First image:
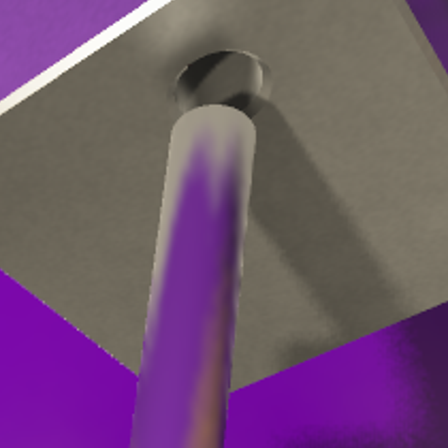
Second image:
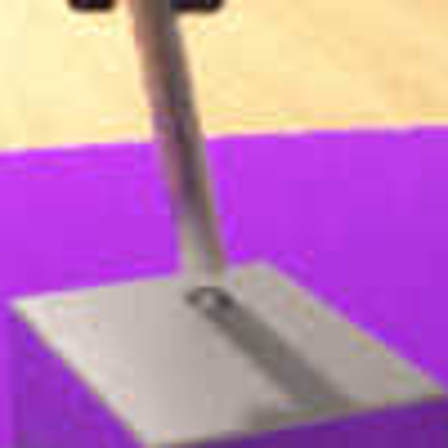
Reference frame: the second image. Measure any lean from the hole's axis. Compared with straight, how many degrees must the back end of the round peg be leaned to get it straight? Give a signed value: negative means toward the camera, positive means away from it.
-2°
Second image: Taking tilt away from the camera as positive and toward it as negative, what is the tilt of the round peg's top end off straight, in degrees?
+2°
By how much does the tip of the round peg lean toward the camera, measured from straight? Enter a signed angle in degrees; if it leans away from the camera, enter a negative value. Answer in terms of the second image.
2°
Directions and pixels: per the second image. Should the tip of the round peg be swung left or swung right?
It should be swung left.
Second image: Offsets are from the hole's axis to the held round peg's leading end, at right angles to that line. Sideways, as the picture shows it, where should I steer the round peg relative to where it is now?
Further right
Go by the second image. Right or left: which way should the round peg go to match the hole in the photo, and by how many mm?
Right, 1.0 mm
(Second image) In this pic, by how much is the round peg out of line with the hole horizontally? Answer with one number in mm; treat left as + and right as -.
+1.0 mm
